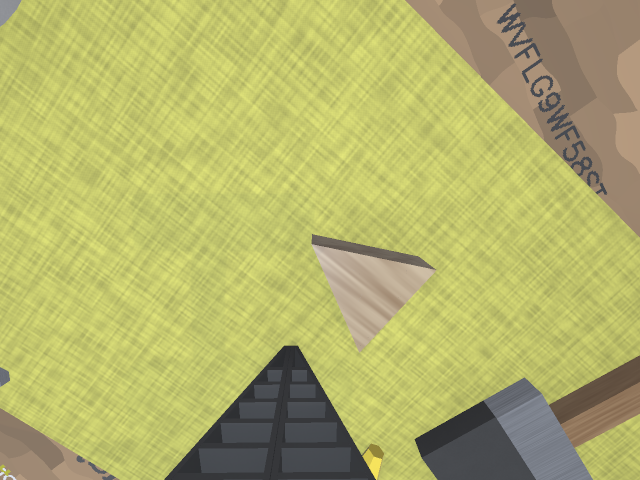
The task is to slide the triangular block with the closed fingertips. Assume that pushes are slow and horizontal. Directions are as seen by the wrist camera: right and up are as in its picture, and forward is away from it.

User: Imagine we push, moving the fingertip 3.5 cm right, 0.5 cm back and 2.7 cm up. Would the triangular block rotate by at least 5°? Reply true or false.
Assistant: true
